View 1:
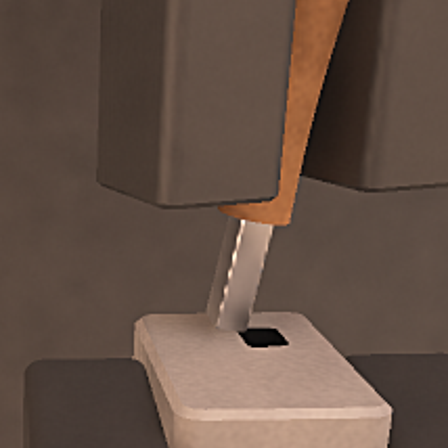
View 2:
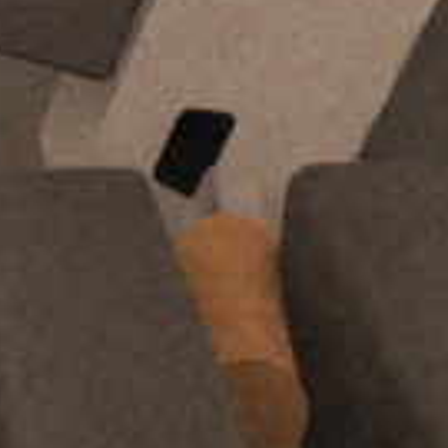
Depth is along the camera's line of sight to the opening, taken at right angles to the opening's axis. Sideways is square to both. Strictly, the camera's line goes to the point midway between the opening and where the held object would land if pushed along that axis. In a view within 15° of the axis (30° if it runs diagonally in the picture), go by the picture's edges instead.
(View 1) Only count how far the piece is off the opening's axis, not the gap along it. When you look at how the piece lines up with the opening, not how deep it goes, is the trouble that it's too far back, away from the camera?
Yes
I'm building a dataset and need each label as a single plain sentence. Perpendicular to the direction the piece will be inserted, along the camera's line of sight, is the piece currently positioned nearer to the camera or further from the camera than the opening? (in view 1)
It is positioned further from the camera.
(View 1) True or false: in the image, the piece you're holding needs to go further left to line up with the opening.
False
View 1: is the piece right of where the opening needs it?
no
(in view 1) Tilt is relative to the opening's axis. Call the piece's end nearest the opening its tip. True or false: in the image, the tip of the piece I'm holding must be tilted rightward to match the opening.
True
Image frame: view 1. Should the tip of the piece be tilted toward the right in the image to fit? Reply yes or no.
yes
